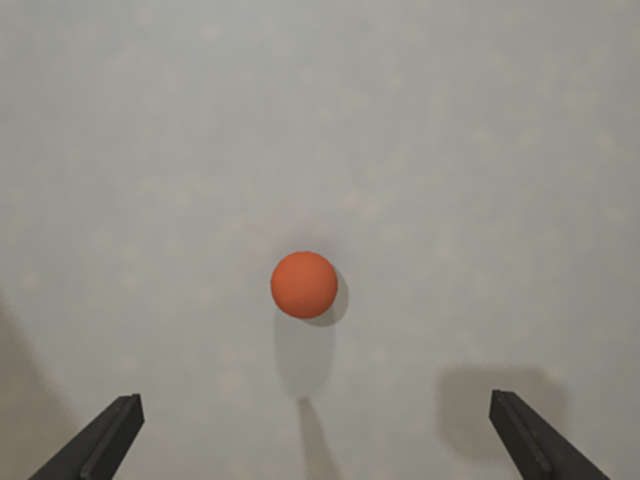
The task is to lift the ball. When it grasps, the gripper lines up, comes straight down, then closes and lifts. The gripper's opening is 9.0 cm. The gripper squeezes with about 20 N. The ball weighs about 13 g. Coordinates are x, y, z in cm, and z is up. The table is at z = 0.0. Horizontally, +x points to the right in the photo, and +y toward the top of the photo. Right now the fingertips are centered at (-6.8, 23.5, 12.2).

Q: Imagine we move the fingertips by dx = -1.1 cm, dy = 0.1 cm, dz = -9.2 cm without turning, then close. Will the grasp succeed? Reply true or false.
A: false

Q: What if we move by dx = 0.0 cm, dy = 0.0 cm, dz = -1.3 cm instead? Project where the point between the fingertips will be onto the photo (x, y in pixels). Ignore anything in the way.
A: (316, 373)
